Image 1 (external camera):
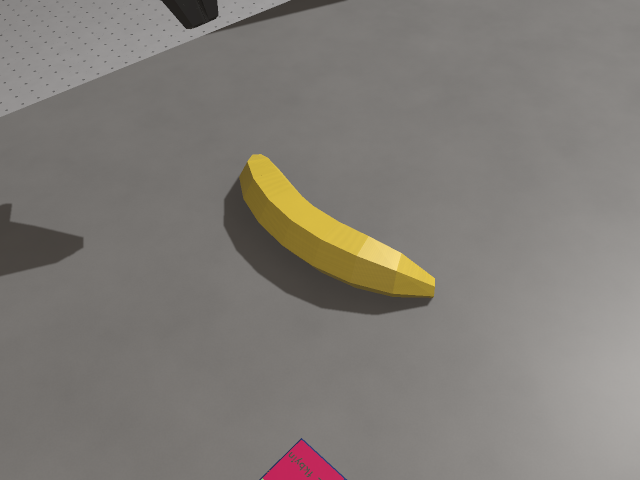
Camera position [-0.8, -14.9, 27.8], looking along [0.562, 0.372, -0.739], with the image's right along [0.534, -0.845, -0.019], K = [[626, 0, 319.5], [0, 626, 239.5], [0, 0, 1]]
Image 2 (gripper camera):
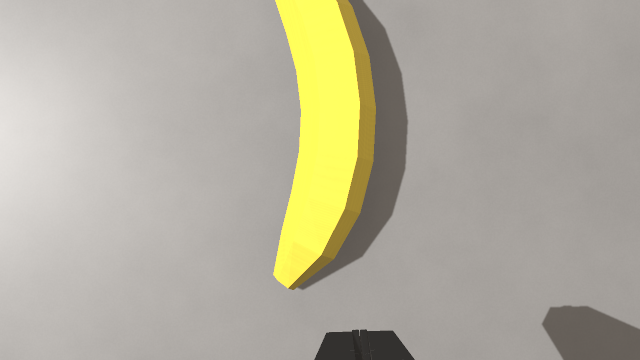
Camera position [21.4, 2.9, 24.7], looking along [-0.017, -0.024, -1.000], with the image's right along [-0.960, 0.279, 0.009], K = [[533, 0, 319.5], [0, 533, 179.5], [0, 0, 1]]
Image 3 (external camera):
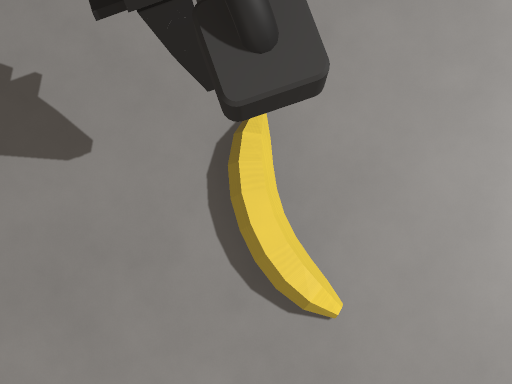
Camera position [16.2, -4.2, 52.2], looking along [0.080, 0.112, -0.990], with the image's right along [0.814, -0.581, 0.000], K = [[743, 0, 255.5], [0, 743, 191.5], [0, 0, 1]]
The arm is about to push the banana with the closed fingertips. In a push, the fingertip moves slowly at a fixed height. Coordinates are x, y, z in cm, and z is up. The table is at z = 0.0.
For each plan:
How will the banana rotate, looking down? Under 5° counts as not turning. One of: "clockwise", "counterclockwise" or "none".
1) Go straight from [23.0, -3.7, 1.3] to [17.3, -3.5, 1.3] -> clockwise
